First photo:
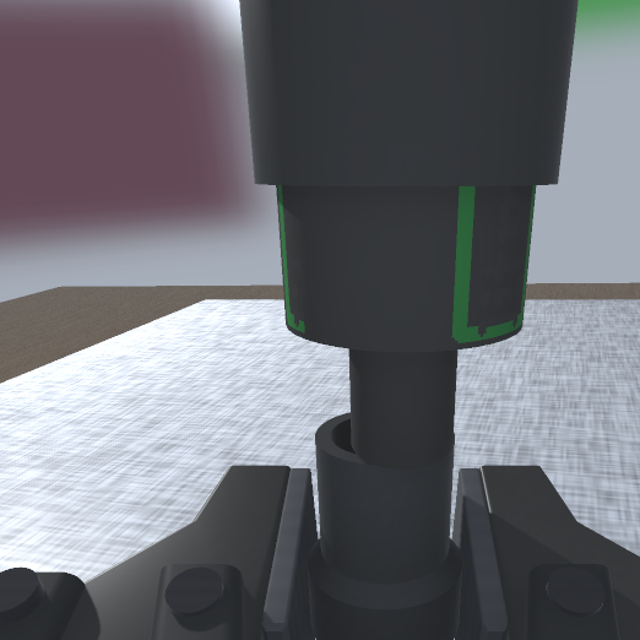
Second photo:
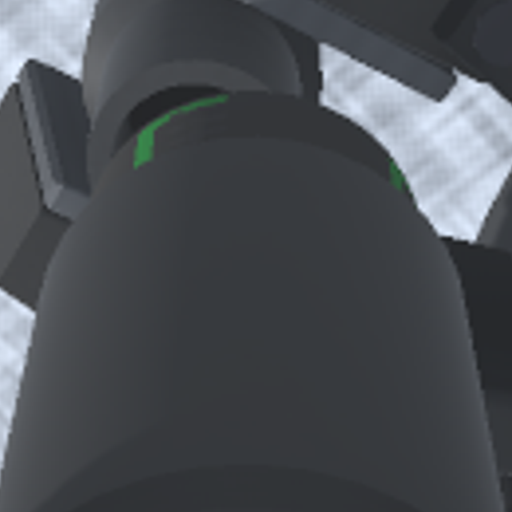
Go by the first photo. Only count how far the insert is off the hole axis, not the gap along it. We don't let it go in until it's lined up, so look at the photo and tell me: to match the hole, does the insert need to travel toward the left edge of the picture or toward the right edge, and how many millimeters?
Toward the left edge, 2 mm
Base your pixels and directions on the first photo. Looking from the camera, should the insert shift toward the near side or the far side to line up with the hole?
Far side
